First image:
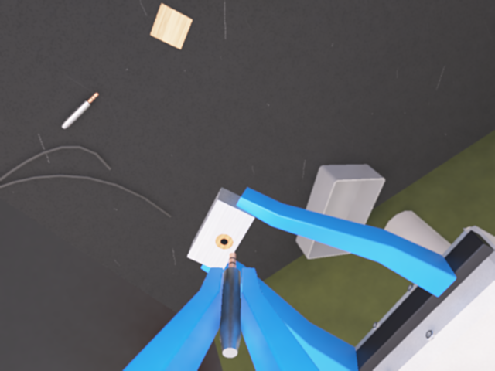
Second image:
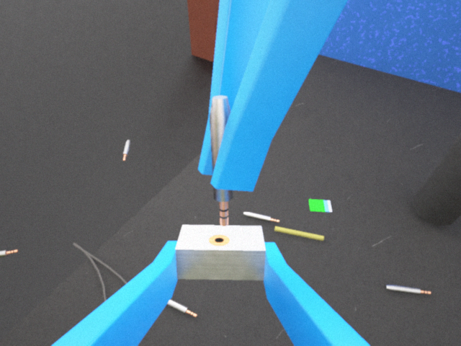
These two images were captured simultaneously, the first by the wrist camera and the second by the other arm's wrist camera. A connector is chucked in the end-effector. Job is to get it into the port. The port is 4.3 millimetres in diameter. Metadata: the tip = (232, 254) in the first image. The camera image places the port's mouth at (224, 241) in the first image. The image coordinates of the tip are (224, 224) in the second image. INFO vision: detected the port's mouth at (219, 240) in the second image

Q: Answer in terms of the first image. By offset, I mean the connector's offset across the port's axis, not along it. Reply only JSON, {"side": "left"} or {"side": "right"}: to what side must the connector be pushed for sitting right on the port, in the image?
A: {"side": "left"}

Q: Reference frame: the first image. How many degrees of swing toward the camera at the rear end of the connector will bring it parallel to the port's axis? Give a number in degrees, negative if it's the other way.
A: 4

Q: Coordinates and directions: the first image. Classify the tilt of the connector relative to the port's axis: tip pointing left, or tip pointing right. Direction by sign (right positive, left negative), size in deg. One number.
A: -6
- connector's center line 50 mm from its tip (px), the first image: (230, 341)
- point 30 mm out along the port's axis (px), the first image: (215, 278)
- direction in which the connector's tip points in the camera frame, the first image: [-0.02, -0.48, 0.88]
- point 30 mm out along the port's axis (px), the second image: (219, 179)
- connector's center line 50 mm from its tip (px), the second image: (220, 109)
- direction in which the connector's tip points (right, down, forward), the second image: [0.02, 0.89, 0.46]
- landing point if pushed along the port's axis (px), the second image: (224, 246)
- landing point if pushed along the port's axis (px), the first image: (234, 242)

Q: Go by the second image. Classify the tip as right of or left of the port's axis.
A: right

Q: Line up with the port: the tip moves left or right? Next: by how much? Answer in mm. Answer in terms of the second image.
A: left, 2 mm
